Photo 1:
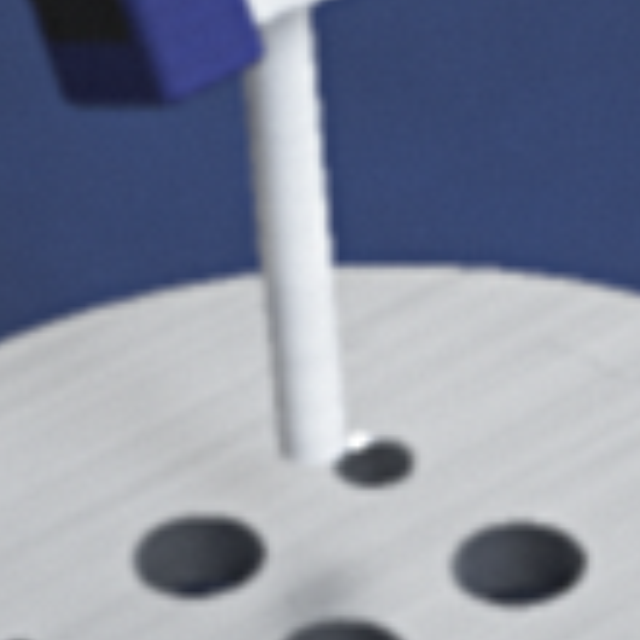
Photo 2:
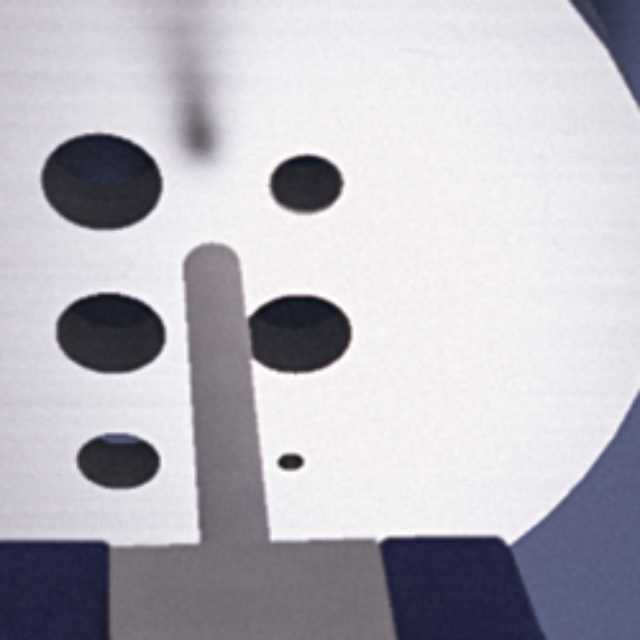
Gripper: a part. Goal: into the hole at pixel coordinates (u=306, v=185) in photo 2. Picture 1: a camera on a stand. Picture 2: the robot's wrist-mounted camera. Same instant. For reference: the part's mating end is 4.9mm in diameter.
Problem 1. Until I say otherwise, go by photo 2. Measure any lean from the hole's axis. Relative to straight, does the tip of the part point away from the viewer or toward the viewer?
away
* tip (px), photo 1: (312, 447)
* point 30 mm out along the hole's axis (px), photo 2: (323, 446)
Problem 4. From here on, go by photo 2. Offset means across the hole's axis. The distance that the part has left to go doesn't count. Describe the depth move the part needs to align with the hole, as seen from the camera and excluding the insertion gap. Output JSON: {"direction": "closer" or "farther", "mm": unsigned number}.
{"direction": "closer", "mm": 2.5}
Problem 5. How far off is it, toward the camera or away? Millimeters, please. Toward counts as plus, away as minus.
-2.5 mm
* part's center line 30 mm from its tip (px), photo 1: (279, 84)
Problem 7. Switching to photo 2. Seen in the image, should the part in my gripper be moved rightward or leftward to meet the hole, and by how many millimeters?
Rightward, 8.0 mm
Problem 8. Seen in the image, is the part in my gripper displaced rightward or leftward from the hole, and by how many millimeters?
Leftward, 8.0 mm
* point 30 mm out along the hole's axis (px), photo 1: (354, 131)
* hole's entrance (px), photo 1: (374, 462)
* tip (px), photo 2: (211, 266)
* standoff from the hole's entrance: 7.1 mm
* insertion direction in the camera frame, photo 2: [-0.03, -0.74, 0.67]
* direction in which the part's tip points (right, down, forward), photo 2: [-0.08, -0.67, 0.73]
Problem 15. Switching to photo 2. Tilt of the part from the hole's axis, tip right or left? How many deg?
left, 3°
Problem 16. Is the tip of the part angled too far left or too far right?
Too far left
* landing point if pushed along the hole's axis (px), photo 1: (317, 522)
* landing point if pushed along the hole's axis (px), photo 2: (211, 211)
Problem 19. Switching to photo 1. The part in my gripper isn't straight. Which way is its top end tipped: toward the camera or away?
Away from the camera.
